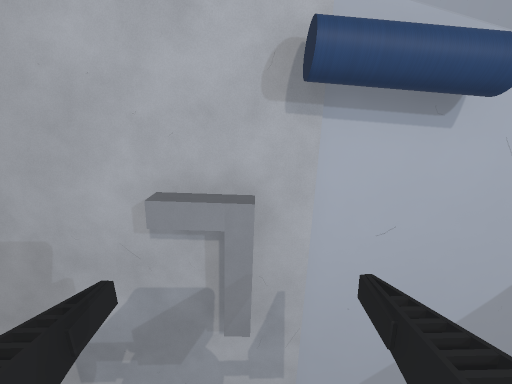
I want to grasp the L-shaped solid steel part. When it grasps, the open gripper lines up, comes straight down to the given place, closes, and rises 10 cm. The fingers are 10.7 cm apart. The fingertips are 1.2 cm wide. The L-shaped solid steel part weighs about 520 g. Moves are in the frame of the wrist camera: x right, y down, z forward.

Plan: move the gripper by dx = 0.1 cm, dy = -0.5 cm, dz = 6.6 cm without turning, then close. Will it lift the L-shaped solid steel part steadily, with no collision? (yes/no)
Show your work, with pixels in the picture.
Open fingertips: [169, 247] and [320, 244]
Their height above the table: 1.7 cm
Way in: clear.
The fingers overlap it by 0.4 cm from their tips.
Width at the pads: 2.0 cm
Once gripped, the pads press on it head-on.
Weight: about 520 g
Center of mass: [223, 249], 1.3 cm horizontally from the middle of where it's gripped
The pads can hold that.
Answer: yes
